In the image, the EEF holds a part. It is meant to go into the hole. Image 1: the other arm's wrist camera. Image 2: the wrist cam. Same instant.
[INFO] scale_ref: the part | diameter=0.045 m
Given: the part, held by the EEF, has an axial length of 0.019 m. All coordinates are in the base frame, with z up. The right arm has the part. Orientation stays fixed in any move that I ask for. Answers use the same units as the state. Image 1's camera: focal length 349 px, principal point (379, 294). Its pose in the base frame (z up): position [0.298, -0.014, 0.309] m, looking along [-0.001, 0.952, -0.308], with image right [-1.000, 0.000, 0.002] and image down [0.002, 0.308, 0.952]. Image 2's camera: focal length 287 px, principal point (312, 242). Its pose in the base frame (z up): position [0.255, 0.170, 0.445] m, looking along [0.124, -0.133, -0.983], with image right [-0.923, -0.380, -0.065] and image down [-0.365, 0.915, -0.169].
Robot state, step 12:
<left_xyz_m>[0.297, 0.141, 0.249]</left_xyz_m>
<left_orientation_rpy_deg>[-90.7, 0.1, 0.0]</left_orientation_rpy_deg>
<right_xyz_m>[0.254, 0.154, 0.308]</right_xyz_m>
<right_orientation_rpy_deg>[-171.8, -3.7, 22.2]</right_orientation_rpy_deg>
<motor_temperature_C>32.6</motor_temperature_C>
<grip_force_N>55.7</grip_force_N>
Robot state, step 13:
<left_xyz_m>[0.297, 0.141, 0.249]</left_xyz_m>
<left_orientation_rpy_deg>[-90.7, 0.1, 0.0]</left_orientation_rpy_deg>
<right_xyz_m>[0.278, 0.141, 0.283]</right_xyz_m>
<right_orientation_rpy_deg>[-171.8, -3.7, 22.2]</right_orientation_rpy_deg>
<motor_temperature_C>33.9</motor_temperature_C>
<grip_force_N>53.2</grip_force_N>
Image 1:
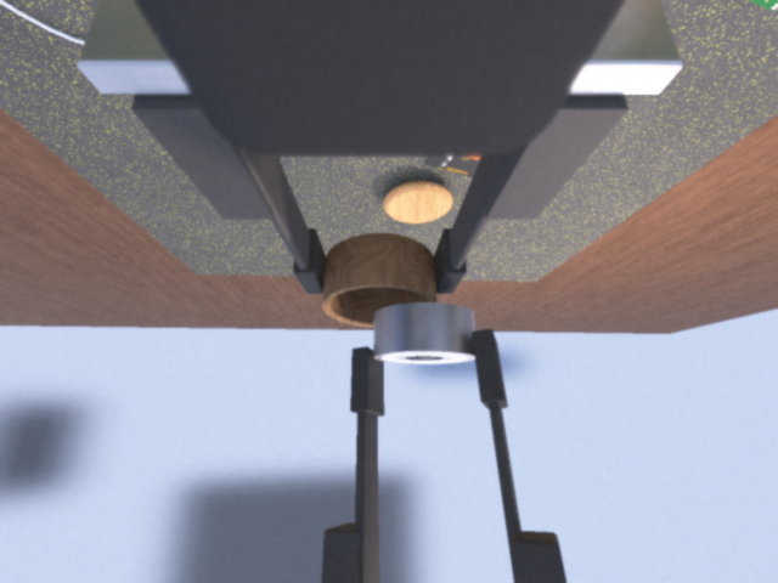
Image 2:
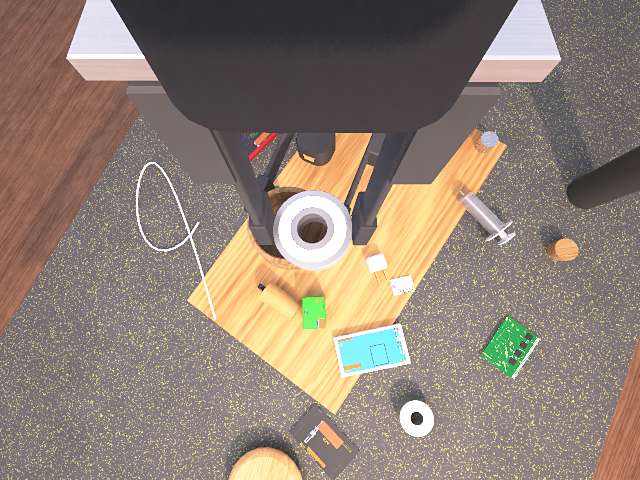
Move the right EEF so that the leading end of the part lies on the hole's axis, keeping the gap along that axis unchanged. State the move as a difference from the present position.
[0.020, -0.001, 0.000]
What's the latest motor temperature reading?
33.9 C
